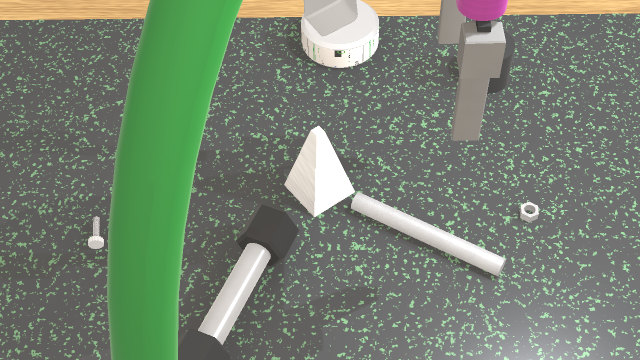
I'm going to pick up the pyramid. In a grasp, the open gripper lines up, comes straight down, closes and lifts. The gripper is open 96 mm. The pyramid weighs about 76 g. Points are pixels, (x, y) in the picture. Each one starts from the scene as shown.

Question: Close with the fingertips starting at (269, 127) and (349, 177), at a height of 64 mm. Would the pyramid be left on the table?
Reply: No

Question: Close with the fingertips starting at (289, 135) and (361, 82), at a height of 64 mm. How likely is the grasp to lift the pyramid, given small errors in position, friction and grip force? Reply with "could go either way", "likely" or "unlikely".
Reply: unlikely

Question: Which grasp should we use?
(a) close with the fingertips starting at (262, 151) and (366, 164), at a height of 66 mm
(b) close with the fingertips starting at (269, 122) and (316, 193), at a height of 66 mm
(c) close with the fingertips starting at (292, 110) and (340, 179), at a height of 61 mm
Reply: (c)

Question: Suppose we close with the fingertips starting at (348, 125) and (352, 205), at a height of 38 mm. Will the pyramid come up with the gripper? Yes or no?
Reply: No

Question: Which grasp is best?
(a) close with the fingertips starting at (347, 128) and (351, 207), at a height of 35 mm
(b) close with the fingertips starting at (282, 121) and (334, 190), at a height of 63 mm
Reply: (b)

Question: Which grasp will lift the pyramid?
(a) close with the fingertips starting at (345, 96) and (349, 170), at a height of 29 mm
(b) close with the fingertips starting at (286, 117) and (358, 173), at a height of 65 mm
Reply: (b)

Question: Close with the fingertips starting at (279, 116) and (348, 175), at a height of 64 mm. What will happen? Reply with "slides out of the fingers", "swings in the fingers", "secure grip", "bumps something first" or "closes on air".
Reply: secure grip

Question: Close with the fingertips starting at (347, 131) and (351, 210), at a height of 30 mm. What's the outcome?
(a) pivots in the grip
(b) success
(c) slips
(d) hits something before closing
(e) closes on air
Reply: c

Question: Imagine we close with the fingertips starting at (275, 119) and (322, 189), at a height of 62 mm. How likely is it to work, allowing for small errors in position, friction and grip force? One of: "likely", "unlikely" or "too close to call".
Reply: too close to call

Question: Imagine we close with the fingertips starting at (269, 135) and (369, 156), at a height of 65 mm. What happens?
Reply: It's held firmly, and lifts cleanly.
